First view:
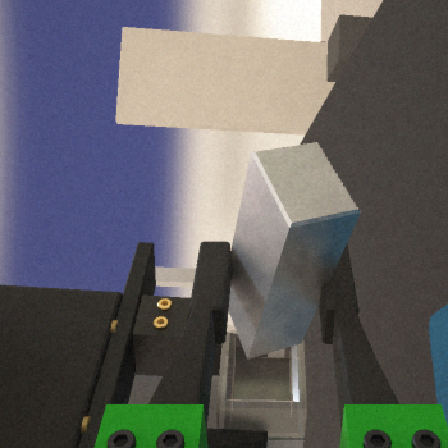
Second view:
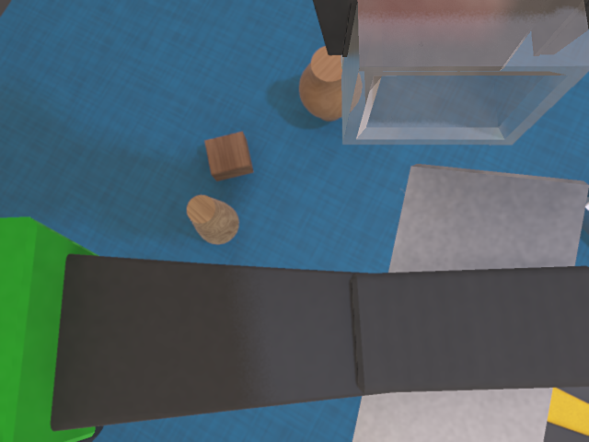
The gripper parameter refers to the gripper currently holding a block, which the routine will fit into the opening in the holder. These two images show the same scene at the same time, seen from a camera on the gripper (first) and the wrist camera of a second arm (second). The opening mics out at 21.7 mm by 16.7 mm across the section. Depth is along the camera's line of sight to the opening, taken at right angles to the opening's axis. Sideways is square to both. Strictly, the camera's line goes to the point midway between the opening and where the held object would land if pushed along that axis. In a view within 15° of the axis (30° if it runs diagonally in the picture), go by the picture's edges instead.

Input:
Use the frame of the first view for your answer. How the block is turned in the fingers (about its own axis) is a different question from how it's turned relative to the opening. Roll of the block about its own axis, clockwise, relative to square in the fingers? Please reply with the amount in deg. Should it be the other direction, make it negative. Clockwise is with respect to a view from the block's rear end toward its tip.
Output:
-22

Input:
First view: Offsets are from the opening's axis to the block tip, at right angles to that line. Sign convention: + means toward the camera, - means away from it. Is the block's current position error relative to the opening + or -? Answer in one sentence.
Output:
The error is -.

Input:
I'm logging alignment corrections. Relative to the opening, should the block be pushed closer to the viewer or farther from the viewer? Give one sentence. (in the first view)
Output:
It should be pushed closer to the viewer.

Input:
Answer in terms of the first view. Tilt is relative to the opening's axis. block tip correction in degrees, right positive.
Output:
9

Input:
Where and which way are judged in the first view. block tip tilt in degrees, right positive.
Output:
-9

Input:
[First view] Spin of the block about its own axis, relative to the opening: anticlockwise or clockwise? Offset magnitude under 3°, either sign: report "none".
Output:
anticlockwise

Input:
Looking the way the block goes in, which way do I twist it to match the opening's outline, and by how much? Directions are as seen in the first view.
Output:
Clockwise, 24°

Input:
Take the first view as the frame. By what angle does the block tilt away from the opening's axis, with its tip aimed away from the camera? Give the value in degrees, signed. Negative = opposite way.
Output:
13

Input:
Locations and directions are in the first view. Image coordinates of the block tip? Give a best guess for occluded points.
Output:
(260, 319)

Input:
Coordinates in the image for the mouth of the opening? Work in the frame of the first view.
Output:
(262, 363)

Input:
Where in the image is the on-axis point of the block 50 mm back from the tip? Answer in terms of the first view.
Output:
(298, 202)

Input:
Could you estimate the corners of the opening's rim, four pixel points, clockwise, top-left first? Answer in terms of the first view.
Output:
(235, 334), (291, 335), (293, 397), (230, 396)

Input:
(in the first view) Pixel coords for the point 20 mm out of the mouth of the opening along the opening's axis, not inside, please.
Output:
(264, 314)

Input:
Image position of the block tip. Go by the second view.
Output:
(497, 186)

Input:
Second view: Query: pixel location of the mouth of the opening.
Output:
(447, 111)

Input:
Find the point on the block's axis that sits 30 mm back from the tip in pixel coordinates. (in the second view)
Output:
(455, 400)

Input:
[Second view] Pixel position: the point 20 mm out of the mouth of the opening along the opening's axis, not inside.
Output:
(457, 243)

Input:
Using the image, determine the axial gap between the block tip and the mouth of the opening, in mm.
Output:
11.9 mm

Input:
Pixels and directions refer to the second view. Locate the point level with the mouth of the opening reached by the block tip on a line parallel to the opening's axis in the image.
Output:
(489, 108)

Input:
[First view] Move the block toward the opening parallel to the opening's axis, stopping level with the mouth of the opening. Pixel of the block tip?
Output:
(259, 347)
